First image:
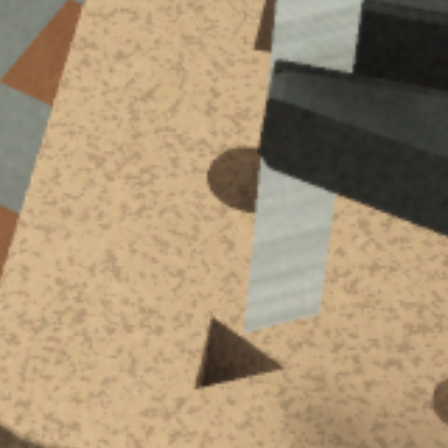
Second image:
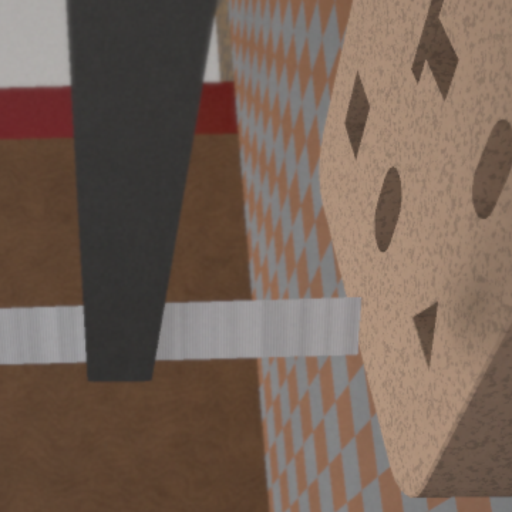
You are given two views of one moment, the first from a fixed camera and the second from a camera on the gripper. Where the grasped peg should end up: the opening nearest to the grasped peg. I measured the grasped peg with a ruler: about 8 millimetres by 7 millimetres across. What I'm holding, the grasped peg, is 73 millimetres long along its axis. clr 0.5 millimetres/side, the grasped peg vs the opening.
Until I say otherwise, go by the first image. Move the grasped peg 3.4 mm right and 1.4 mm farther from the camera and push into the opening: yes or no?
No. That move goes the wrong way. Tilt the grasped peg's tail end 3° right, pivoting on its tip. Shift the grasped peg 3.4 mm left and 1.4 mm farther from the camera. Then push it straight in.
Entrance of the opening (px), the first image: (231, 357)
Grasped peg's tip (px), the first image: (273, 307)
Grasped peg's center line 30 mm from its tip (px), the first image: (298, 84)
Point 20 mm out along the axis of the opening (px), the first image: (252, 228)
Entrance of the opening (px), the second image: (426, 329)
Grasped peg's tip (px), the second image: (356, 320)
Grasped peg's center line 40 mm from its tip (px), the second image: (61, 329)
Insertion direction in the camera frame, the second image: [1.00, -0.02, -0.03]
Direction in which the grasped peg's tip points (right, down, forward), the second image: [1.00, -0.02, -0.08]
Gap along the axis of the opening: 10.6 mm
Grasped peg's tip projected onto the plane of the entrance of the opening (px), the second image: (435, 319)
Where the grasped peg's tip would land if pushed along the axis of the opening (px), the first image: (261, 372)
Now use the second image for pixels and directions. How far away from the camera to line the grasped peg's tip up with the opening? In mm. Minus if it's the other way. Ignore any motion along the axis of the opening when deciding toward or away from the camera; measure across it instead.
3.4
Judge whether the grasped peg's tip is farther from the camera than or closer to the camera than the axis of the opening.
Closer
